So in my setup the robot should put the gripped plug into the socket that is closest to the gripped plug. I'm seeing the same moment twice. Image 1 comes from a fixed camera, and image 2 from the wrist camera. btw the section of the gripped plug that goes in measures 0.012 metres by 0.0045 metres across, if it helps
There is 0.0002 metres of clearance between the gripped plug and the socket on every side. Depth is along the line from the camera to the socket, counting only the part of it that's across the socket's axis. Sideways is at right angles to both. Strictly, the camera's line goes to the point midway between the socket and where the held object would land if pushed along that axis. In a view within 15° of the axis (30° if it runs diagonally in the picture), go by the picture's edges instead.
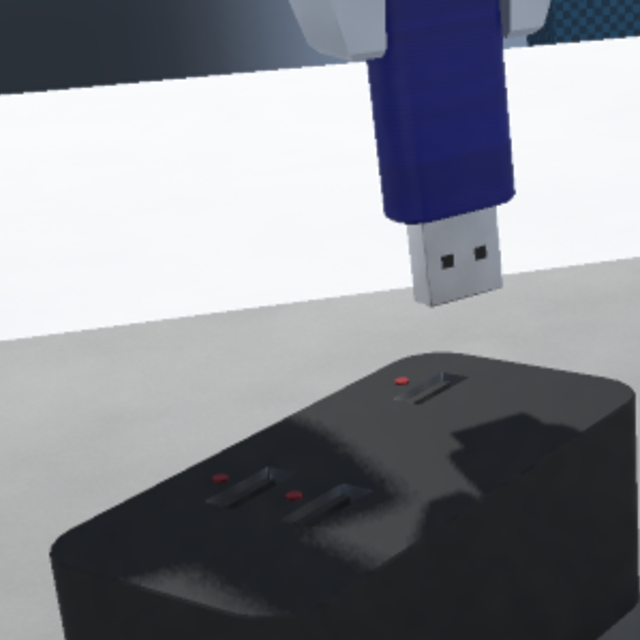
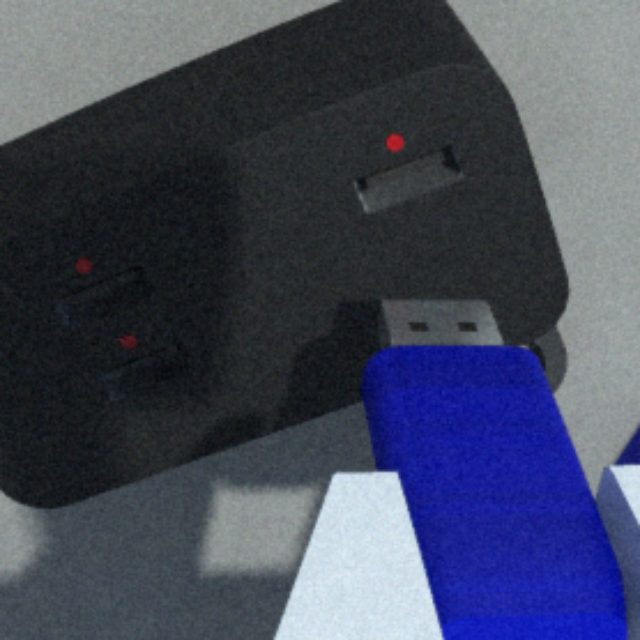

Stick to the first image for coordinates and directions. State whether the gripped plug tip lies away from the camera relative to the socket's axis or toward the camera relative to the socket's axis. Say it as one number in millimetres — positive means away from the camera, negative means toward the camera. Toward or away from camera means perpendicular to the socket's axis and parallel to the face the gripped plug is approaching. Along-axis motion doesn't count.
-7.4
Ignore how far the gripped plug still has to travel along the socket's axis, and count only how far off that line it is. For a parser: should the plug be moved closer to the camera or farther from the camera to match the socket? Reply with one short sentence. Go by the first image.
It should be moved farther from the camera.
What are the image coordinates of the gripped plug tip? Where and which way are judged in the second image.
(432, 316)
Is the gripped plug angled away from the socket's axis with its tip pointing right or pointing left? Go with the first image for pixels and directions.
Right
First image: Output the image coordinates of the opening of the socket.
(431, 388)
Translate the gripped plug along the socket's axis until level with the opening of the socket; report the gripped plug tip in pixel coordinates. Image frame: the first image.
(466, 403)
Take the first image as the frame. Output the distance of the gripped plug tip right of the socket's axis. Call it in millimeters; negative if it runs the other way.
+4.9
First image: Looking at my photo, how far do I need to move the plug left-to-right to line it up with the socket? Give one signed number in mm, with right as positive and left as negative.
-4.9 mm
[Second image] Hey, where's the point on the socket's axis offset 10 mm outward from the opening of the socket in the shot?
(425, 219)
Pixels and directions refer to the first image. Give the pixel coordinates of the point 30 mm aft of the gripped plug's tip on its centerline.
(437, 72)
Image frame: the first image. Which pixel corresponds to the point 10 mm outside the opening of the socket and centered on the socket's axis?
(426, 322)
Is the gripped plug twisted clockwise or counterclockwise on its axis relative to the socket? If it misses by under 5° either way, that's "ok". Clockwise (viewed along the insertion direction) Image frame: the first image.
Clockwise
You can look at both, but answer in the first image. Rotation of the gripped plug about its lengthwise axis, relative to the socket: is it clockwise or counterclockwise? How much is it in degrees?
Clockwise, 23°
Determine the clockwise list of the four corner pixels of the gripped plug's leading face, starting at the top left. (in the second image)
(379, 299), (487, 299), (482, 334), (377, 334)
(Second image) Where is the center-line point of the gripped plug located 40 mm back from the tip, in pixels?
(506, 570)
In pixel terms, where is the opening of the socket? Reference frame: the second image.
(409, 179)
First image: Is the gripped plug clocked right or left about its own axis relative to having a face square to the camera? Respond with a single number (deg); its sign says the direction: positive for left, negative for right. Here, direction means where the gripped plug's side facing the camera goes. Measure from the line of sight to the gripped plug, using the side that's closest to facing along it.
-31
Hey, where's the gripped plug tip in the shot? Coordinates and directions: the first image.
(459, 294)
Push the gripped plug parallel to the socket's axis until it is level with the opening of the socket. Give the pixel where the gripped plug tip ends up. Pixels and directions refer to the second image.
(407, 245)
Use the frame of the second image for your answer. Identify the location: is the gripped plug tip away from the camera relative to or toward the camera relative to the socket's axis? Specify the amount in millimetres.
Away, 8.3 mm
